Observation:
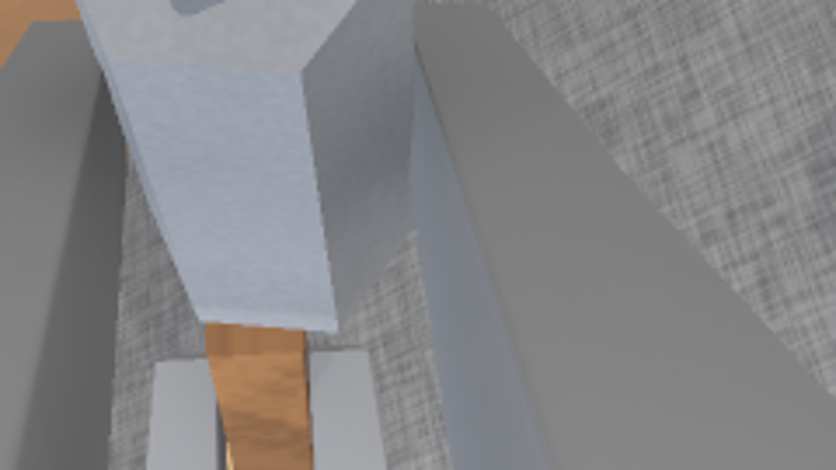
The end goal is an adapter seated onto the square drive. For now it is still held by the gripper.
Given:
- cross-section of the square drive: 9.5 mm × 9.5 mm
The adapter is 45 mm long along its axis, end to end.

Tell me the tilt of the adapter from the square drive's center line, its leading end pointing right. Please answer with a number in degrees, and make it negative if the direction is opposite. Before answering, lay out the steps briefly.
Leading end at [282, 214]
30 mm back along its center line: [248, 40]
If it were straight, that would be at [264, 35]
The difference has a component of 16.7 px left
At about 14.99 px/mm, that's 16.7 / 14.99 = 1.1 mm
Its tail end leans asin(1.1 / 30) = 2° that way, so its leading end points right
=> 2
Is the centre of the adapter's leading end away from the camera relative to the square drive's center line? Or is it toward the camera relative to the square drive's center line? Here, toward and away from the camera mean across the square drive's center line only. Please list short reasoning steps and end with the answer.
Leading end at [282, 214], square drive at [254, 306]
Gap along the axis ≈ 29.1 mm
Pushed straight on, it lands at [294, 335]
Its miss has a component of 33.7 px toward the camera
Scale that way ≈ 10.07 px/mm
Offset = 33.7 / 10.07 = 3.3 mm
=> toward
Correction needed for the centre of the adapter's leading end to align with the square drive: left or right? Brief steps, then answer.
Leading end at [282, 214], square drive at [254, 306]
Gap along the axis ≈ 29.1 mm
Pushed straight on, it lands at [294, 335]
Its miss has a component of 36.4 px right
Scale that way ≈ 10.44 px/mm
Offset = 36.4 / 10.44 = 3.5 mm
=> left
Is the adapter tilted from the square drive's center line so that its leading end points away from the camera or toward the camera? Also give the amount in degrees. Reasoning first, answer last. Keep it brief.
Leading end at [282, 214]
30 mm back along its center line: [248, 40]
If it were straight, that would be at [264, 35]
The difference has a component of 2.6 px toward the camera
At about 13.14 px/mm, that's 2.6 / 13.14 = 0.2 mm
Its tail end leans asin(0.2 / 30) = 0° that way
=> 0°
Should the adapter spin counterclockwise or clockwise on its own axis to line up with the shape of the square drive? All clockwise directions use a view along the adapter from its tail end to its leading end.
clockwise
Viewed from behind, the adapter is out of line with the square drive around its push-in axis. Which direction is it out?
Counterclockwise
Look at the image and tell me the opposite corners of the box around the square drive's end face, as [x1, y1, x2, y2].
[203, 257, 305, 357]
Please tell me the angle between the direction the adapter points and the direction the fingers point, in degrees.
55
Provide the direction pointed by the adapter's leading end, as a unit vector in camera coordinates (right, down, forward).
[0.08, 0.53, 0.84]
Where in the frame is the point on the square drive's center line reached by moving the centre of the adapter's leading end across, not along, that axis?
[235, 182]
